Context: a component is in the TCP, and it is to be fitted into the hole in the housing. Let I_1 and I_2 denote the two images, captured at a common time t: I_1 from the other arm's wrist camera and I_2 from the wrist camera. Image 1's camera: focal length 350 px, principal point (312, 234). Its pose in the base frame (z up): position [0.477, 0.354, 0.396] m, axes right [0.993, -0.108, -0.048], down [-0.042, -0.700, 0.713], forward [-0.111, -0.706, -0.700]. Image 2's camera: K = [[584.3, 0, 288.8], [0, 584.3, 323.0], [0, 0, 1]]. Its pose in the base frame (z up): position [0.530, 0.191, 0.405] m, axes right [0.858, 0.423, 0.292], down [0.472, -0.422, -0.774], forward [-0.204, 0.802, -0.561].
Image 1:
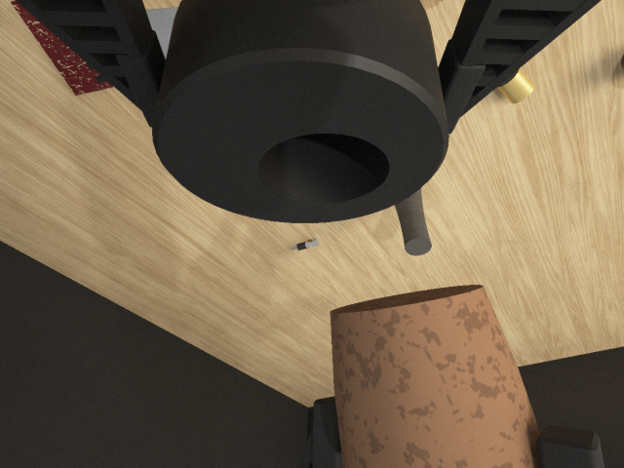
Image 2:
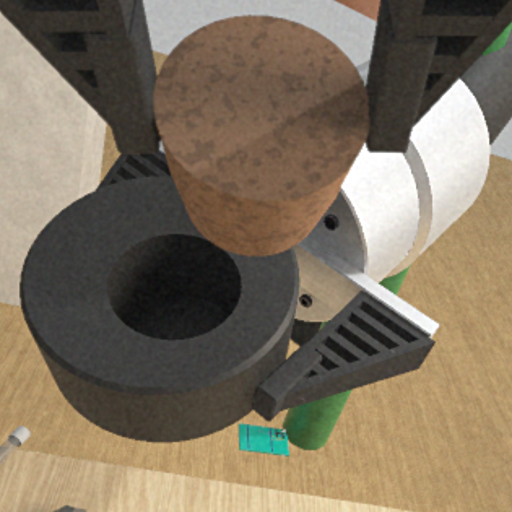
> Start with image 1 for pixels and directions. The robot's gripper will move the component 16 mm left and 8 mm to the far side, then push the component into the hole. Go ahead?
No. Swing the component's rear end 9° left and 14° to the near side, pivoting on its leading end. Then make that move, and push it straight in.
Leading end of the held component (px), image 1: (402, 298)
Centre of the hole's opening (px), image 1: (323, 174)
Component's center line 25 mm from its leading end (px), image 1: (433, 435)
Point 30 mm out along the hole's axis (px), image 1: (324, 290)
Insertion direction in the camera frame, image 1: [0.00, -0.93, 0.36]
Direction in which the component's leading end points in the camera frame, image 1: [-0.18, -0.97, 0.15]
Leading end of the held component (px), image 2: (254, 191)
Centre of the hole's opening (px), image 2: (175, 283)
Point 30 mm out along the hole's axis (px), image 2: (166, 197)
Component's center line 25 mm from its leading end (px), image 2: (262, 115)
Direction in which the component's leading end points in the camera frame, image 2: [-0.11, 0.28, 0.95]
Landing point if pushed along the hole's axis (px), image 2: (247, 289)
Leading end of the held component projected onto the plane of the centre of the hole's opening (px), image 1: (389, 150)
